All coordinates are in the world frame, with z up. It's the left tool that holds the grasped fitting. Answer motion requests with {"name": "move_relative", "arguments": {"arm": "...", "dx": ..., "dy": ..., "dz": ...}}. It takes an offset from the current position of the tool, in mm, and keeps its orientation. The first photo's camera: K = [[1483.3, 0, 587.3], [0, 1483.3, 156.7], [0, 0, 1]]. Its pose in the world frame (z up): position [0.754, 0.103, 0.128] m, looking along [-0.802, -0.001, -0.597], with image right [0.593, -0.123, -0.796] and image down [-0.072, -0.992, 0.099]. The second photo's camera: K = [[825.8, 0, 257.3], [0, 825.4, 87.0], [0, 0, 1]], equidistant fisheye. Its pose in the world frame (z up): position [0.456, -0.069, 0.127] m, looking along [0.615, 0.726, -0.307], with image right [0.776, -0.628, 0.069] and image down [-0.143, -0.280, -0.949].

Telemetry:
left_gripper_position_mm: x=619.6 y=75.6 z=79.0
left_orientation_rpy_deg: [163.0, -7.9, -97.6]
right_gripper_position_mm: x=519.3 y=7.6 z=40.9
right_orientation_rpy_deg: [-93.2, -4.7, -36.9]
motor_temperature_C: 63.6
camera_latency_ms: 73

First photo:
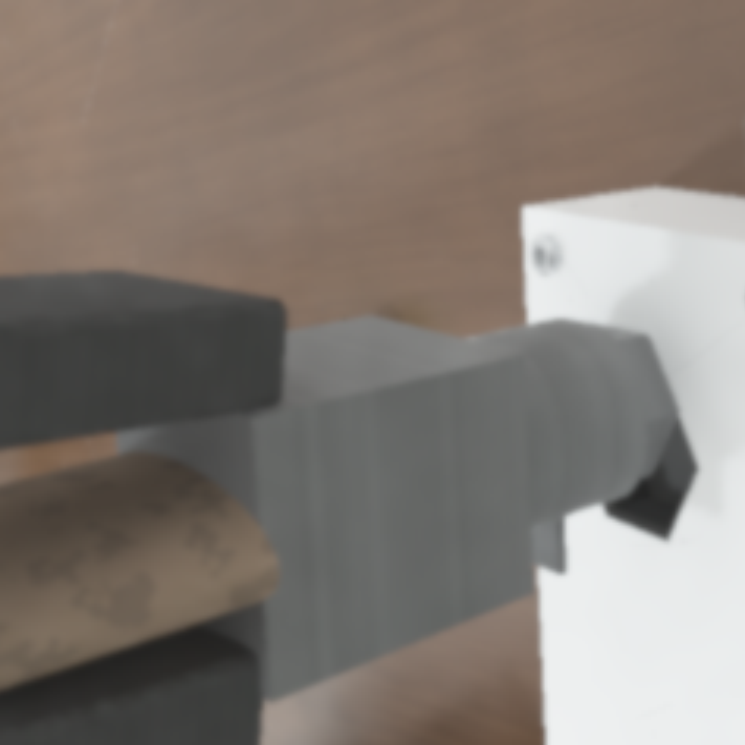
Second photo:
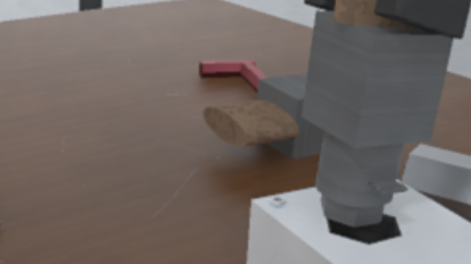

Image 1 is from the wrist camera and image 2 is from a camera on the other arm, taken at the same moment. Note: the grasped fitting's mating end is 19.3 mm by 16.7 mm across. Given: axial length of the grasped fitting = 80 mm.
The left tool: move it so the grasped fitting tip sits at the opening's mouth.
{"name": "move_relative", "arguments": {"arm": "left", "dx": -0.7, "dy": -6.2, "dz": -0.8}}
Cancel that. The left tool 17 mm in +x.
{"name": "move_relative", "arguments": {"arm": "left", "dx": 17.0, "dy": 0.0, "dz": 0.0}}
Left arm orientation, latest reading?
[163.0, -7.9, -97.6]
